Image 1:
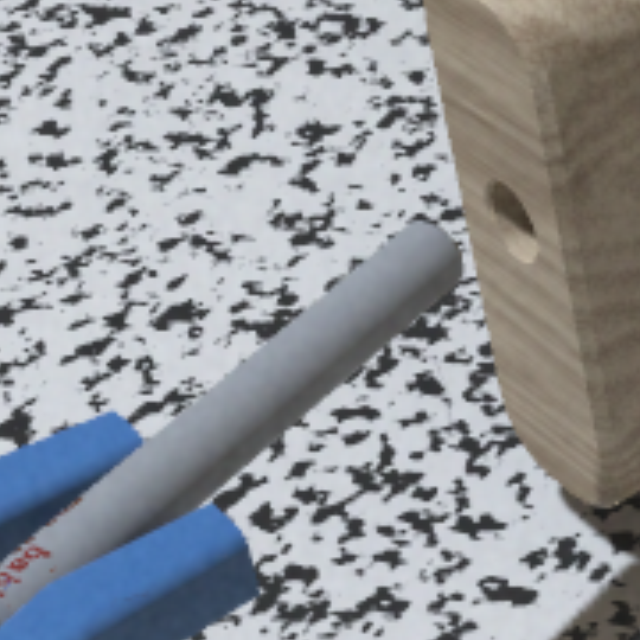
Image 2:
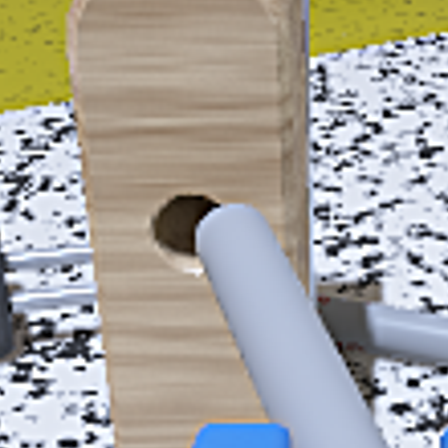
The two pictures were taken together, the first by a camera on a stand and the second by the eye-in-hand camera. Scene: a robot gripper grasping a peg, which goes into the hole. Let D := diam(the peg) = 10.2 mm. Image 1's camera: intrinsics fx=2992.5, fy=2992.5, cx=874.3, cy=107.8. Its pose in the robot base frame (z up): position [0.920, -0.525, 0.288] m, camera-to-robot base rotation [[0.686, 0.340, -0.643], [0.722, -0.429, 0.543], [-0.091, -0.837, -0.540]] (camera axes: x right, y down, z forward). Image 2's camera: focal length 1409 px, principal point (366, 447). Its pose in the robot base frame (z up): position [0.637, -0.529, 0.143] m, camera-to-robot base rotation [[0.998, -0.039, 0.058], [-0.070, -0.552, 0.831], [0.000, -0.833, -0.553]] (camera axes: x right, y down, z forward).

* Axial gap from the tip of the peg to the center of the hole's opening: 14.6 mm
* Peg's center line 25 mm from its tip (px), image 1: (313, 355)
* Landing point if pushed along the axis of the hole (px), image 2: (239, 190)
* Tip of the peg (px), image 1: (440, 247)
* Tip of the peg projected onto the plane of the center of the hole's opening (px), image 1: (531, 201)
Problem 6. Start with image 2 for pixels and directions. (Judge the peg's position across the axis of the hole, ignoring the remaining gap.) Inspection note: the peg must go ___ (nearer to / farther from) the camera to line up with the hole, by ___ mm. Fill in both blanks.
Farther from, 8.1 mm
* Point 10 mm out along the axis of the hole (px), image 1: (450, 252)
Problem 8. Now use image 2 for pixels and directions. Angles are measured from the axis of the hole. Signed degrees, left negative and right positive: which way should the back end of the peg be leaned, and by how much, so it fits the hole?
-17°
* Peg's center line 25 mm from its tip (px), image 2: (276, 328)
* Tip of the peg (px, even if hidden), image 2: (230, 235)
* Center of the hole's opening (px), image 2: (193, 233)
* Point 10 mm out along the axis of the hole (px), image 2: (186, 265)
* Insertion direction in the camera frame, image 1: [0.77, -0.40, 0.50]
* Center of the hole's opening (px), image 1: (511, 221)
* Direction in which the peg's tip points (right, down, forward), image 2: [-0.29, -0.55, 0.78]
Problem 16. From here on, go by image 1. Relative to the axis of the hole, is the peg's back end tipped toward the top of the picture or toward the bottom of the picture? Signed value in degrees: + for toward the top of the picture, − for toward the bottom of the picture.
-11
